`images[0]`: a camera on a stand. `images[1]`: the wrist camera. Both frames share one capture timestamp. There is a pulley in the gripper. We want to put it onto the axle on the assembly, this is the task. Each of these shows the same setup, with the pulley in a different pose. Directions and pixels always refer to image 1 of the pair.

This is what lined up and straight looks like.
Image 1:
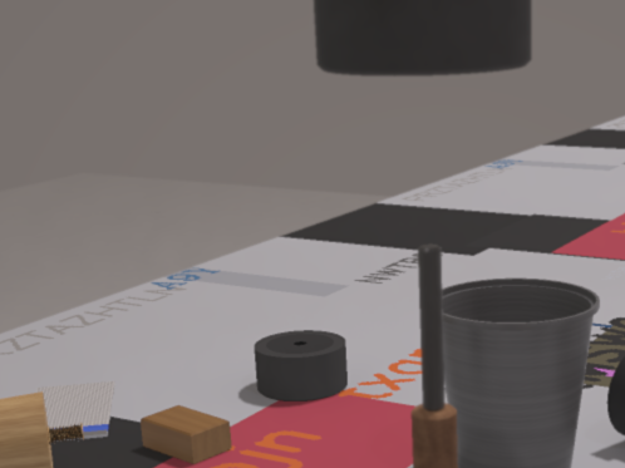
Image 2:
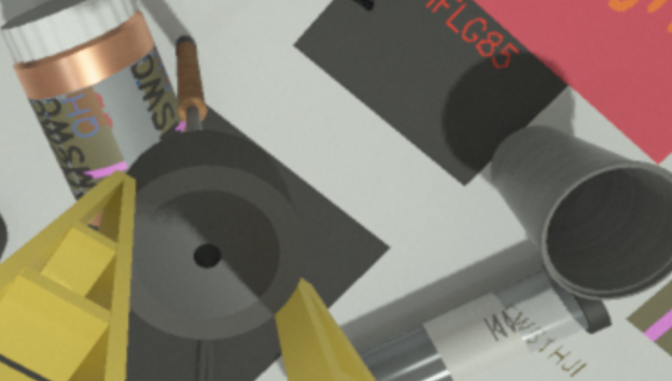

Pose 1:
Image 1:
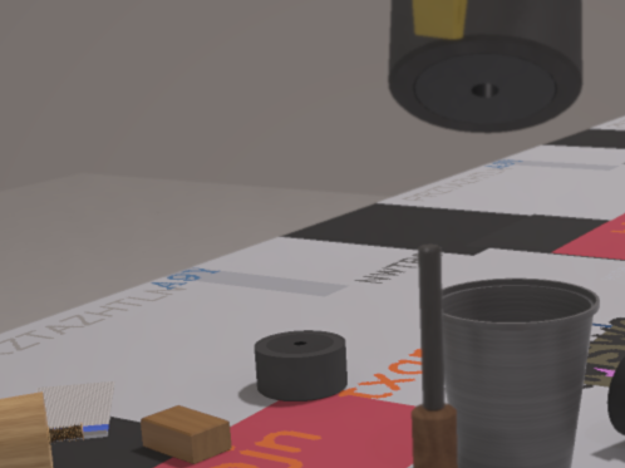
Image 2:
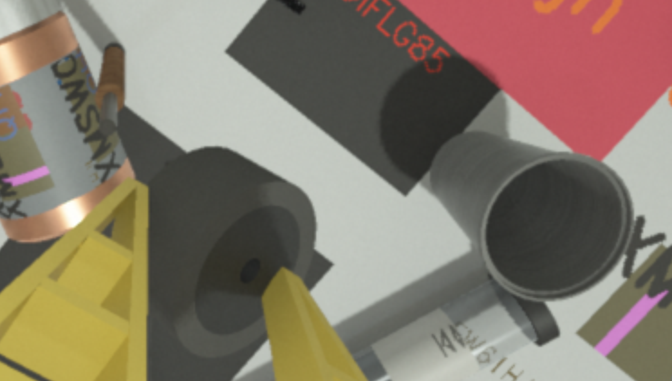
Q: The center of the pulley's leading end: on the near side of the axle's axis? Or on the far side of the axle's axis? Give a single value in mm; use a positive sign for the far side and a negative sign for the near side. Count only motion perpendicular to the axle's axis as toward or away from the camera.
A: 19.0

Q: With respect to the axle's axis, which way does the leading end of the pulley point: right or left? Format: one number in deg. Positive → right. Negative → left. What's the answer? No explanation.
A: -2

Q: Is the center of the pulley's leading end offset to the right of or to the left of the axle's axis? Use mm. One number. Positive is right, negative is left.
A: 10.2
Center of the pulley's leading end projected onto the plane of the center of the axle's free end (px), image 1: [486, 222]
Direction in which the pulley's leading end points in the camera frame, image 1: [-0.02, 0.96, -0.28]

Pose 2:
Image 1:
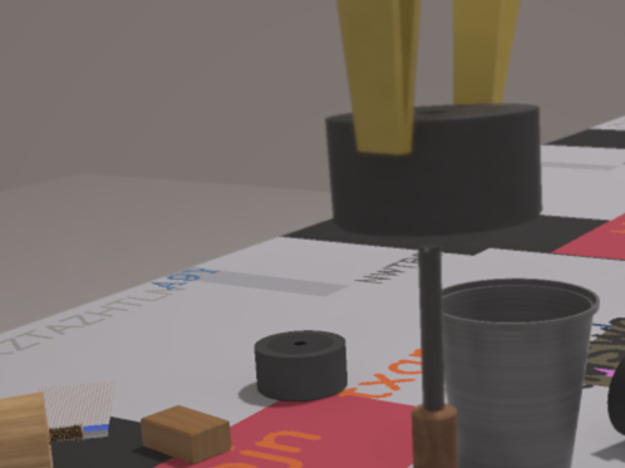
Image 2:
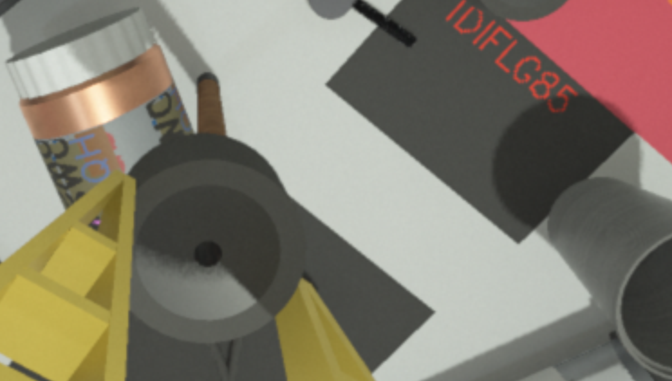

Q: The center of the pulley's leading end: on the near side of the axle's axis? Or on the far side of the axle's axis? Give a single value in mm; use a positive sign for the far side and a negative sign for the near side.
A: -3.2

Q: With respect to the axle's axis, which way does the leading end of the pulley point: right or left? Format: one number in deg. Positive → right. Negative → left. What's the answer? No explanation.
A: 2

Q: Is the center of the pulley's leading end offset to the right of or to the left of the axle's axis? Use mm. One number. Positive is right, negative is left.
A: 1.6
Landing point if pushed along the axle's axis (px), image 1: [438, 250]
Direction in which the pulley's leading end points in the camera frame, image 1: [0.05, 0.96, 0.27]

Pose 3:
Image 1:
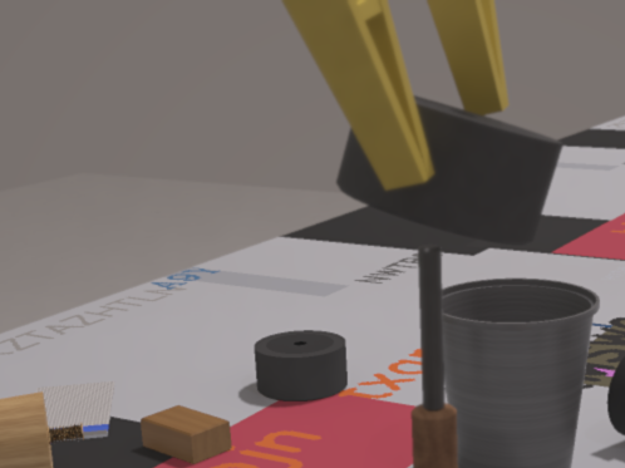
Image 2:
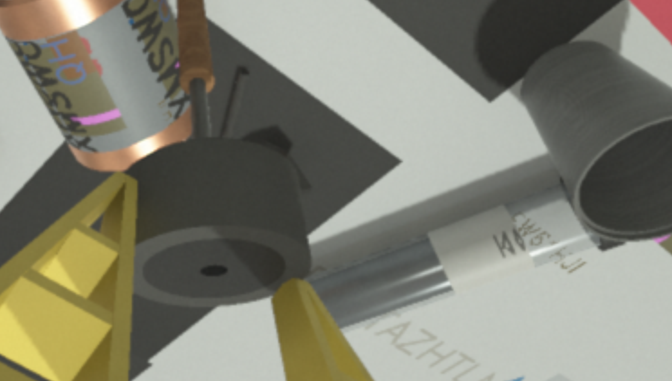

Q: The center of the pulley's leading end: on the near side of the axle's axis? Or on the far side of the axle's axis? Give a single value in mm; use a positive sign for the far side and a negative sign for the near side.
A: 0.7

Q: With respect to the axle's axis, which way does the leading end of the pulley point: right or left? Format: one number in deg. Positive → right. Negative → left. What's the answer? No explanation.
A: -18

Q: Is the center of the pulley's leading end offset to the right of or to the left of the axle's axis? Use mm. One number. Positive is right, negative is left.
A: 0.9
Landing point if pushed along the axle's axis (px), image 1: [434, 245]
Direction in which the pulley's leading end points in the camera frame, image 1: [-0.28, 0.93, 0.24]

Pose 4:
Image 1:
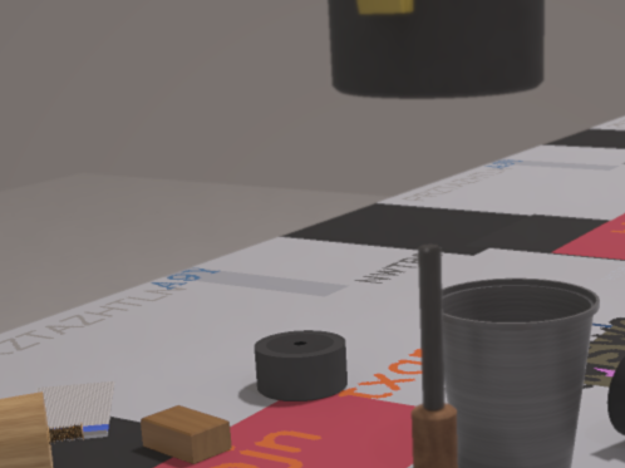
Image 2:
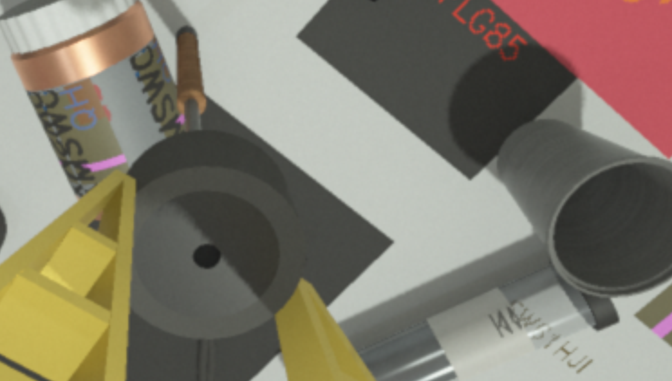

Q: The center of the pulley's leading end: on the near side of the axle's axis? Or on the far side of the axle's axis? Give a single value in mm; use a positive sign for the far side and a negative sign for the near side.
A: 1.6

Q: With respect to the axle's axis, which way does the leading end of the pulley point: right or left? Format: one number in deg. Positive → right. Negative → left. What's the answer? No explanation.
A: 0

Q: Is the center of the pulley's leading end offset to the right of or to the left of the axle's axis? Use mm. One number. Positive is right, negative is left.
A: 2.2
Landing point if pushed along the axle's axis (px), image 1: [441, 243]
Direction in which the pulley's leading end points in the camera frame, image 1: [0.02, 0.94, 0.33]
